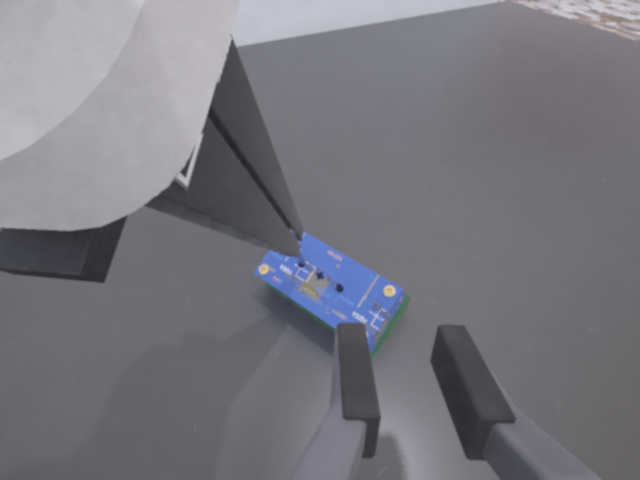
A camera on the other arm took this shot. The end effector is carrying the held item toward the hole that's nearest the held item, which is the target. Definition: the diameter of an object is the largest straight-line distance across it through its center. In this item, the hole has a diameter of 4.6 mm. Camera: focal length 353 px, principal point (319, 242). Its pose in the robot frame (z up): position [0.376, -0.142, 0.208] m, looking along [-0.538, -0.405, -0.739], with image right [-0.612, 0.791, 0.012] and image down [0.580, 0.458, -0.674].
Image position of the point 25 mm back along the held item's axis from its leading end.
(297, 248)
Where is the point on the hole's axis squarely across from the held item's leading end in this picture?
(301, 264)
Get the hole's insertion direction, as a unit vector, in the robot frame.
[-0.44, 0.00, -0.90]
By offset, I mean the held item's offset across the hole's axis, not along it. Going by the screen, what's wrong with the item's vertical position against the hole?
It's high
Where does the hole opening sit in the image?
(301, 264)
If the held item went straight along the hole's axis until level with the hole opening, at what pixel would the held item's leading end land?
(302, 262)
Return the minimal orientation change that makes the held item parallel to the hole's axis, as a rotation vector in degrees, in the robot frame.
[8, 6, -4]
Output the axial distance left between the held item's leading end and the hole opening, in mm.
0.4
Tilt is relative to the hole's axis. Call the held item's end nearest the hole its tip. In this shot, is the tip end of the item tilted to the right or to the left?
It's tilted to the left.
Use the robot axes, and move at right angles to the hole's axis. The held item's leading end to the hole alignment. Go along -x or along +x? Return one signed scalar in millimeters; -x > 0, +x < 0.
-1.3
